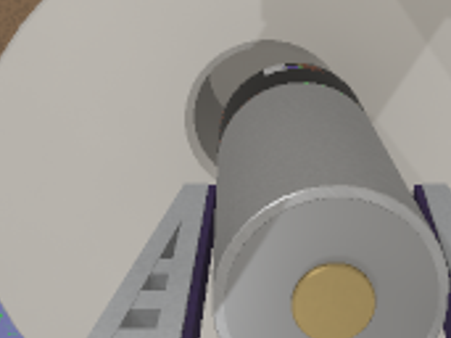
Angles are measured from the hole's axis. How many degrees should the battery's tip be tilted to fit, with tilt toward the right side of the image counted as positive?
3.4°
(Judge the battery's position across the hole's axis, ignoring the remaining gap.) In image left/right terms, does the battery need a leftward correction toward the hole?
Yes
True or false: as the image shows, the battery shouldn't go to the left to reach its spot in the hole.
False
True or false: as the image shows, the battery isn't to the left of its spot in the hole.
True
